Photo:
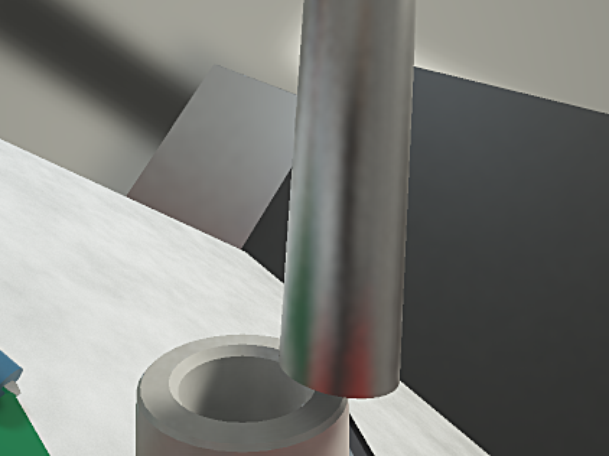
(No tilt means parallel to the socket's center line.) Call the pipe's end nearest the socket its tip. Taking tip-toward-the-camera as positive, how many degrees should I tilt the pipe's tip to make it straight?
-3 degrees

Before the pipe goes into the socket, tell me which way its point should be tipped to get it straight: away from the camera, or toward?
Away

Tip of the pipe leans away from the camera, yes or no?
No

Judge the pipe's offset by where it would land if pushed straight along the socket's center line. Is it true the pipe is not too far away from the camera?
Yes

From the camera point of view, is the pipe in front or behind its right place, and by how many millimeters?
In front, 4 mm

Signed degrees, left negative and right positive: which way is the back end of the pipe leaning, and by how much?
+4°

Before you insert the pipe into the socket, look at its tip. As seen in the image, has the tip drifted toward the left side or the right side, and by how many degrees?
The left side, 4 degrees

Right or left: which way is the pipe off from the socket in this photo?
It's off to the right.

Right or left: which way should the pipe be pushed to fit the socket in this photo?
It should be pushed to the left.

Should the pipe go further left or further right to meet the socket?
left
